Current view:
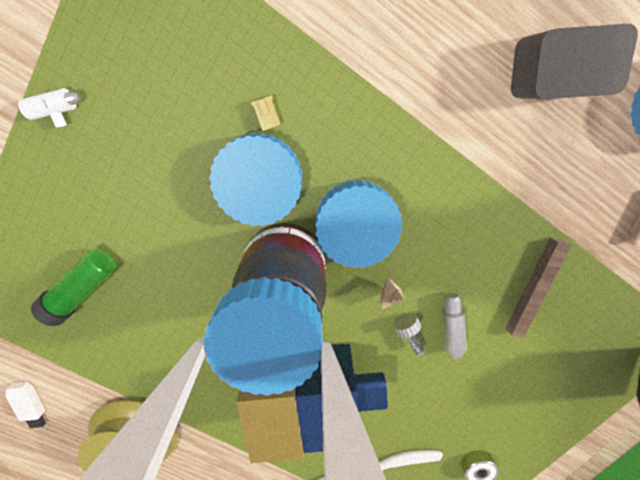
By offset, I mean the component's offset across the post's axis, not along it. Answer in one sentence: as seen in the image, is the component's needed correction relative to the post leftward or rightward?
Its needed correction is rightward.

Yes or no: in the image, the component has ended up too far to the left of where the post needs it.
Yes
